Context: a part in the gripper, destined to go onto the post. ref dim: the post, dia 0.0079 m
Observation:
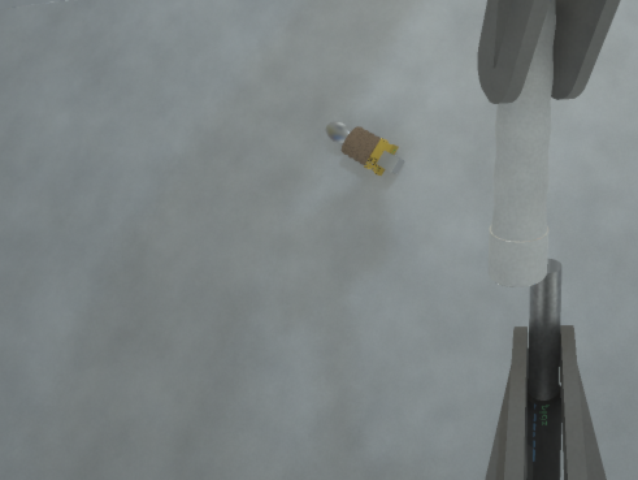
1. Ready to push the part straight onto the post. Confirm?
Not yet. Shift the part 7.0 mm right and 4.1 mm to the far side. Then guide it straight on.
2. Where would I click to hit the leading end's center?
(517, 272)
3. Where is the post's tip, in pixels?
(546, 265)
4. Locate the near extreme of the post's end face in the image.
(546, 273)
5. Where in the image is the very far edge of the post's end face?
(545, 258)
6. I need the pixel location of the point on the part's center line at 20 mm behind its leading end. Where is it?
(520, 190)
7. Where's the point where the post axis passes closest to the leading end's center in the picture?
(546, 264)
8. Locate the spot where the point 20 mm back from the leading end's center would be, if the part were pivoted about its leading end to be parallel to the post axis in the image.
(519, 189)
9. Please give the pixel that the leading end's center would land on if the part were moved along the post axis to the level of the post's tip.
(517, 273)
